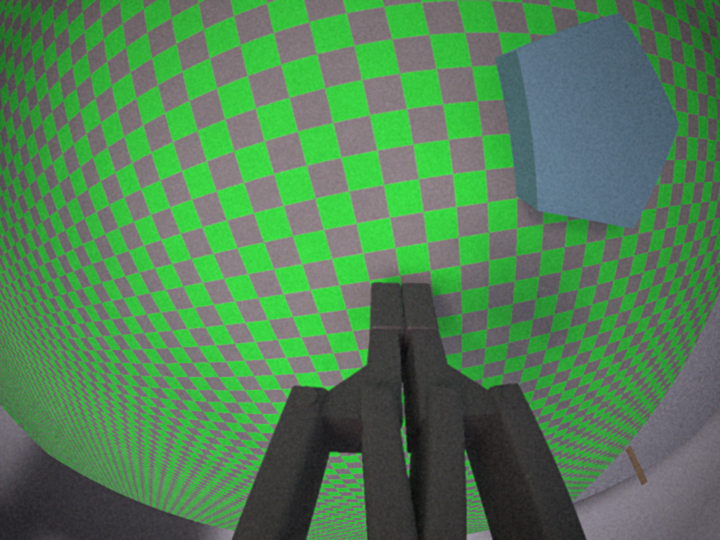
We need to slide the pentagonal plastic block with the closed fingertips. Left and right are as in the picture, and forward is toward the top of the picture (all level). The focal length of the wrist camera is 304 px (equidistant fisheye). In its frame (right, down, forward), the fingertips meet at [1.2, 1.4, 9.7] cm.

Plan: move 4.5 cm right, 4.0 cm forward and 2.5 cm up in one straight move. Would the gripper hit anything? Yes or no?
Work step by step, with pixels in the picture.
Path of the gripper's tip: [397, 313] to [602, 236]
Height above the table: 0.5 cm to 3.0 cm
Nothing is in the way.
Answer: No
